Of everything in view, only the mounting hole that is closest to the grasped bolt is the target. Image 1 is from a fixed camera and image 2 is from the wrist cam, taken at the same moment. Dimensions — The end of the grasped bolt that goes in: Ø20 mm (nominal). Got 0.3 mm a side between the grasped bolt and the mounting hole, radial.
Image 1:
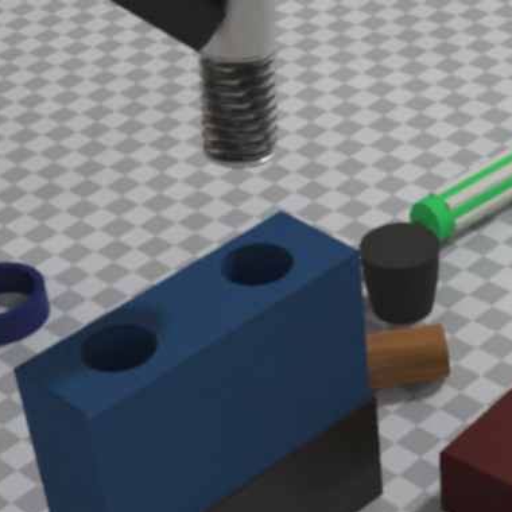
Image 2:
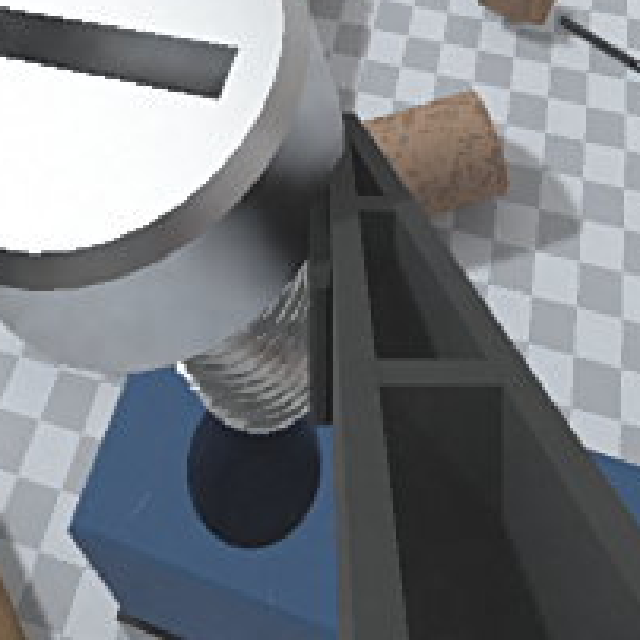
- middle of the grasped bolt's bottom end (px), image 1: [240, 153]
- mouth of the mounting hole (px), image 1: [256, 264]
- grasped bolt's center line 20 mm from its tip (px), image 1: [238, 80]
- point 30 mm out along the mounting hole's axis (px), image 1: [245, 171]
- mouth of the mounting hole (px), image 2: [254, 461]
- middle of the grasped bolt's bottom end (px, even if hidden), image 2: [266, 344]
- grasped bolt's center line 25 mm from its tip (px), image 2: [217, 260]
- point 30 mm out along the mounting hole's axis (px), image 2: [235, 389]
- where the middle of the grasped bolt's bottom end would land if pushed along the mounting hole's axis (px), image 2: [284, 443]
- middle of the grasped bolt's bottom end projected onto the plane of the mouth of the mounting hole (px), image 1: [255, 275]
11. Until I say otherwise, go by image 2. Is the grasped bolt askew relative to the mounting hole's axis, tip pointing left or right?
right
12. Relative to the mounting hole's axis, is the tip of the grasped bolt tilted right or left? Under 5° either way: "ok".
right
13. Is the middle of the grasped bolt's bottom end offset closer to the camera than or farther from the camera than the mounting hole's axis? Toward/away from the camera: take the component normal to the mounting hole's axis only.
farther
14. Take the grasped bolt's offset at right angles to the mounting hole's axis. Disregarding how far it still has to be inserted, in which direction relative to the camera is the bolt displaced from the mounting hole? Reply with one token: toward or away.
away
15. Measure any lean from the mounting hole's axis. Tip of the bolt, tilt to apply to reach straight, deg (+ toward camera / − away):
-3°
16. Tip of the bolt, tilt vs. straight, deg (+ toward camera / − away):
3°
